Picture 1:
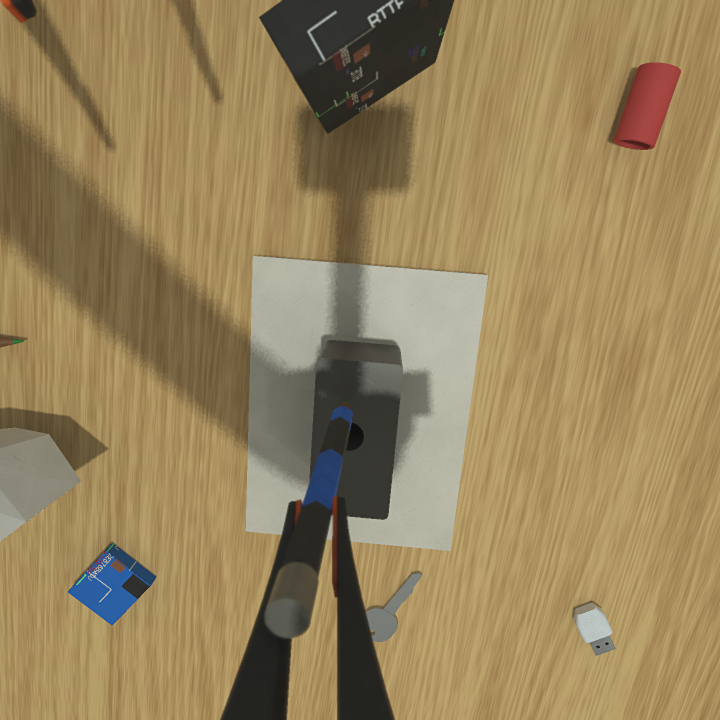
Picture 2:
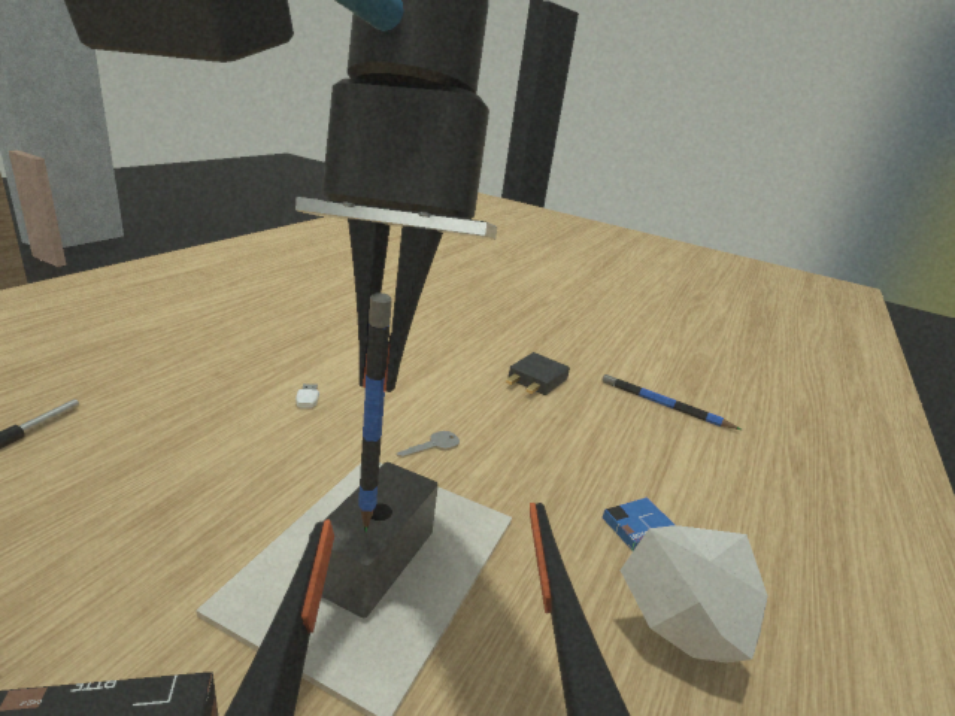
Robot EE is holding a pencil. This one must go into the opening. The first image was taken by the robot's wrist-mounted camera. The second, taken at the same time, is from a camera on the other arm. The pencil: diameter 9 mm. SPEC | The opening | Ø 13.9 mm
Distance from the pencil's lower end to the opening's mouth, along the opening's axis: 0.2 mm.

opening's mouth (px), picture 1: (348, 436)
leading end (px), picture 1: (346, 401)
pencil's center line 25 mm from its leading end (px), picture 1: (341, 421)
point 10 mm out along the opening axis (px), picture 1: (346, 445)
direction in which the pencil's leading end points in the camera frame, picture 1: [0.06, -0.24, 0.97]
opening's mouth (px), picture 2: (379, 511)
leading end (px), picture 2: (365, 531)
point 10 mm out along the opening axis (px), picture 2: (380, 498)
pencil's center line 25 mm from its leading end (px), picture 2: (368, 495)
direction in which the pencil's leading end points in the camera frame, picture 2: [-0.14, 0.87, 0.46]
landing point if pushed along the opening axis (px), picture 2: (365, 531)
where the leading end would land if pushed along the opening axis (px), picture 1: (346, 401)

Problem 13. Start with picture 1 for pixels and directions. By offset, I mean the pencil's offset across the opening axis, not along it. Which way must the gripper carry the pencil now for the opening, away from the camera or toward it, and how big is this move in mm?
Away from the camera, 16.2 mm.

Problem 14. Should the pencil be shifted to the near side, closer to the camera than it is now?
No

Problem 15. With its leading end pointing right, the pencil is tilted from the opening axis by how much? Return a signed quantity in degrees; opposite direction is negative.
1

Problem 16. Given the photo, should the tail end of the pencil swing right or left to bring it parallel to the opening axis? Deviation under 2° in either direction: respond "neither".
neither
